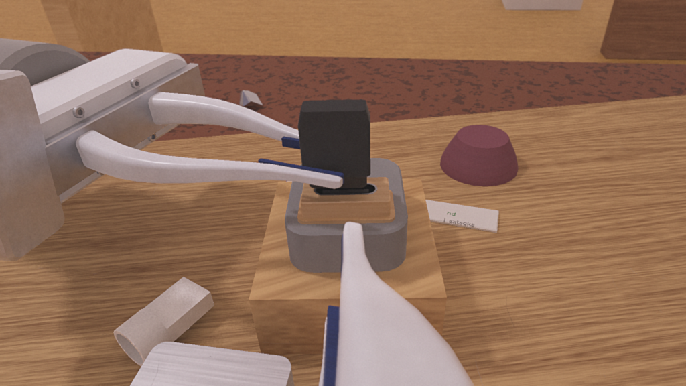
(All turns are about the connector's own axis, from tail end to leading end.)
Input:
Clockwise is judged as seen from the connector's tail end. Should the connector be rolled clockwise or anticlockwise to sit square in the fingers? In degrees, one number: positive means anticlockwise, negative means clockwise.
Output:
-19
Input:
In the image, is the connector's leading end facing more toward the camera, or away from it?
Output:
away
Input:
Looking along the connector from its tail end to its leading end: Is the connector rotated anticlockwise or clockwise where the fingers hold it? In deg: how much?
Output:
19 degrees anticlockwise
